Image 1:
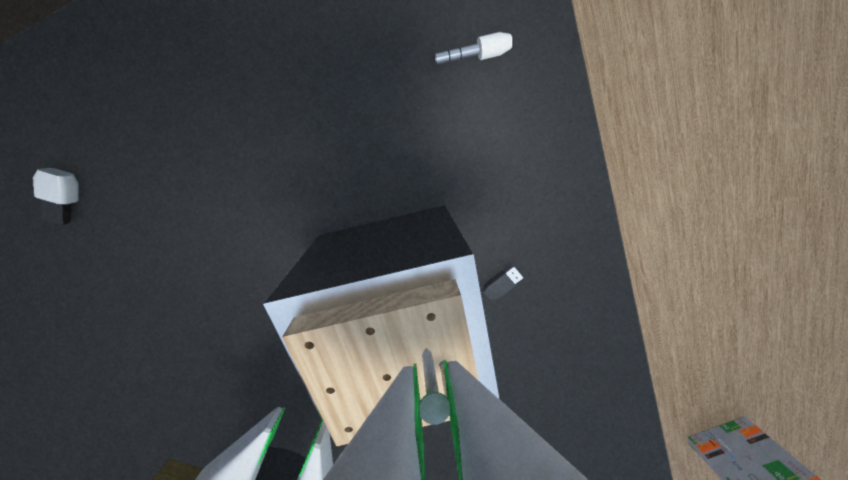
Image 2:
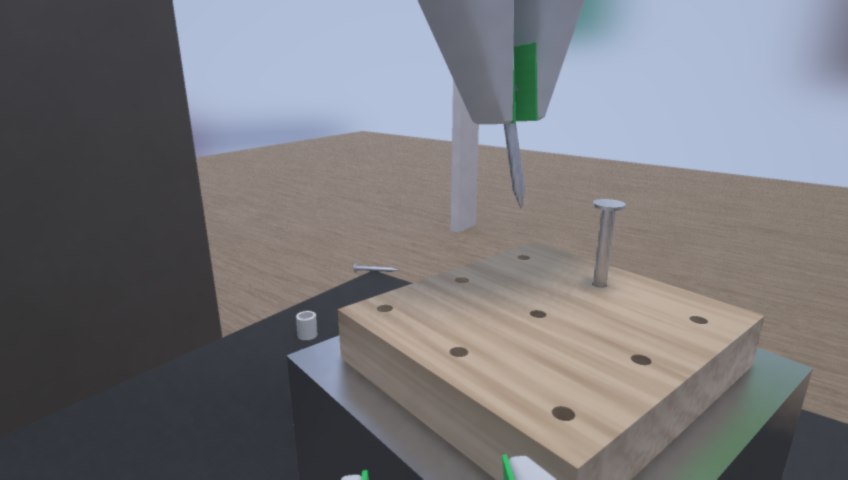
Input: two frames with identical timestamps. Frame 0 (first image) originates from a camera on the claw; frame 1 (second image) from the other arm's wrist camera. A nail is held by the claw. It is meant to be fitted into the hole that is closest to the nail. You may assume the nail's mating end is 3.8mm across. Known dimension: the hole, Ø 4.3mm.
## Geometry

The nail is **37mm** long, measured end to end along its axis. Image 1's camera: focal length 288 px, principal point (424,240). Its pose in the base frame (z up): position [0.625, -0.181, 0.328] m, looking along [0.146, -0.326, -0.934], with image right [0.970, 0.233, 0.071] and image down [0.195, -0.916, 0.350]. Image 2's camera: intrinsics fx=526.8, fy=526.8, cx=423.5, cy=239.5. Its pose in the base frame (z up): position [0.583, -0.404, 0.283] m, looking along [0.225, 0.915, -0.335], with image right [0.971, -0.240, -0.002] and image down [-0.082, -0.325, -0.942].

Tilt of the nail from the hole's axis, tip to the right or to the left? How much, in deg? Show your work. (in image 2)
Tip at (521,208)
20 mm back along its center line: (512,144)
If it were straight, that would be at (525,144)
The difference has a component of 13.0 px to the left
At about 3.32 px/mm, that's 13.0 / 3.32 = 3.9 mm
Its rear end leans asin(3.9 / 20) = 11° that way, so its tip points to the right
Answer: 11° right
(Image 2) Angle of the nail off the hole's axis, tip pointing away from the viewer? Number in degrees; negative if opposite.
-13
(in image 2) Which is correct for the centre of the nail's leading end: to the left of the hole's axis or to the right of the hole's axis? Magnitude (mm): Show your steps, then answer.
Tip at (521,208), hole at (523,257)
Gap along the axis ≈ 17.9 mm
Pushed straight in, it lands at (518,261)
Its miss has a component of 5.3 px to the left
Scale that way ≈ 3.1 px/mm
Offset = 5.3 / 3.1 = 1.7 mm
Answer: 1.7 mm left
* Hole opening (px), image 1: (431,317)
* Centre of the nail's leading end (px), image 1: (426,348)
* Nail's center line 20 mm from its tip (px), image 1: (429,375)
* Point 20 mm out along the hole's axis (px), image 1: (436,348)
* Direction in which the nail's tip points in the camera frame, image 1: [-0.05, -0.06, 1.00]
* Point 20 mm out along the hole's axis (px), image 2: (527,199)
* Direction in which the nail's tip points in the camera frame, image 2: [0.15, 0.99, 0.08]
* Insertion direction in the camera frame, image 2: [0.00, 0.94, 0.33]
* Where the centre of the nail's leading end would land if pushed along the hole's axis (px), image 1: (423,320)
